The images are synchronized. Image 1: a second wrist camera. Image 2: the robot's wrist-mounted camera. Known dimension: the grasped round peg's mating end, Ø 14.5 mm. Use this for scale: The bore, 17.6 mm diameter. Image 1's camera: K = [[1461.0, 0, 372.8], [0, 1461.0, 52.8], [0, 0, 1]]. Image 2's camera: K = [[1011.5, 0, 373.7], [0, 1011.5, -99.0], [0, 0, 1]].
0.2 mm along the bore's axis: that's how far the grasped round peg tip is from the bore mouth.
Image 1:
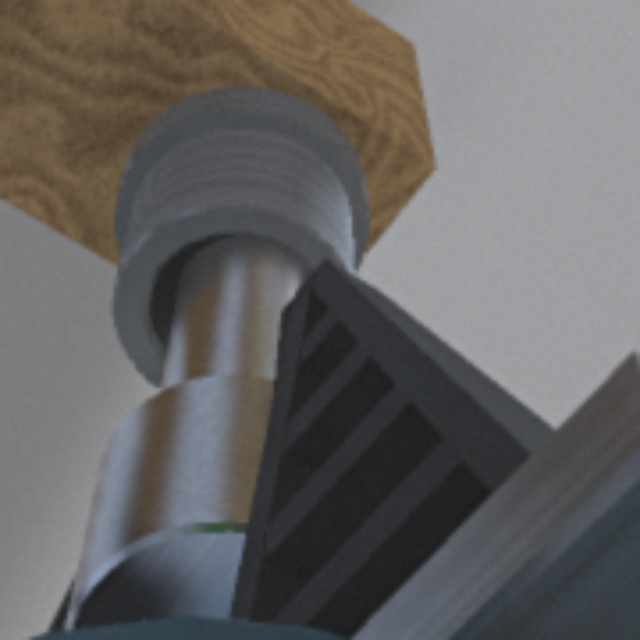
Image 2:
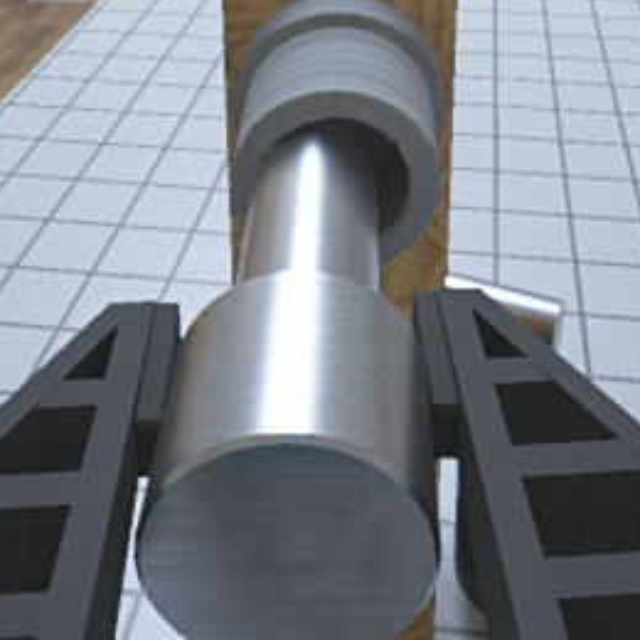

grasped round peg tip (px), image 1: (248, 297)
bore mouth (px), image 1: (234, 312)
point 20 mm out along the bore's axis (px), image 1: (224, 431)
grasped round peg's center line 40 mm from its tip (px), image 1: (227, 570)
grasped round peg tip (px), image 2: (315, 187)
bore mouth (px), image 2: (335, 187)
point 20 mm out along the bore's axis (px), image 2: (331, 299)
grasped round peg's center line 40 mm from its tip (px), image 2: (294, 466)
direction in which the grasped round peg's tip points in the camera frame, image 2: [-0.01, -0.29, 0.96]
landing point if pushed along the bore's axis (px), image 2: (315, 187)
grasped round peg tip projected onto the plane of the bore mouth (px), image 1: (248, 296)
